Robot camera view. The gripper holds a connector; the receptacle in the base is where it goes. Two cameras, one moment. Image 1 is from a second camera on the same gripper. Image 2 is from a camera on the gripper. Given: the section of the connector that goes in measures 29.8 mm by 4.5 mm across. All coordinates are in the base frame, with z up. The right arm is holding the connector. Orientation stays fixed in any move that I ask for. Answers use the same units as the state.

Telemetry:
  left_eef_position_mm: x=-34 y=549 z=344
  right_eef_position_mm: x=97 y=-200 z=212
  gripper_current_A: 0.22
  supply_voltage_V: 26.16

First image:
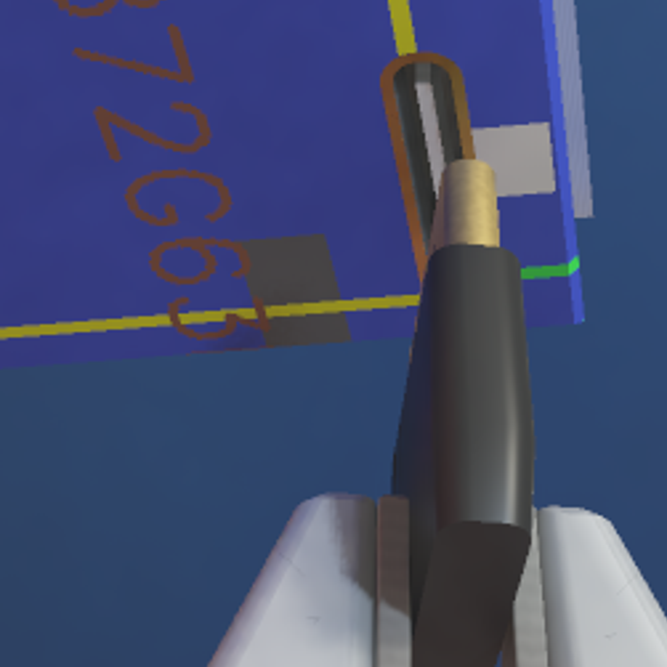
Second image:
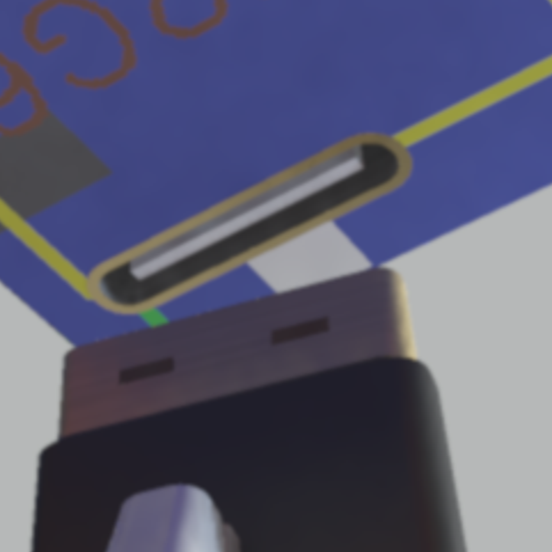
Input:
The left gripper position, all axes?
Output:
x=-34 y=549 z=344
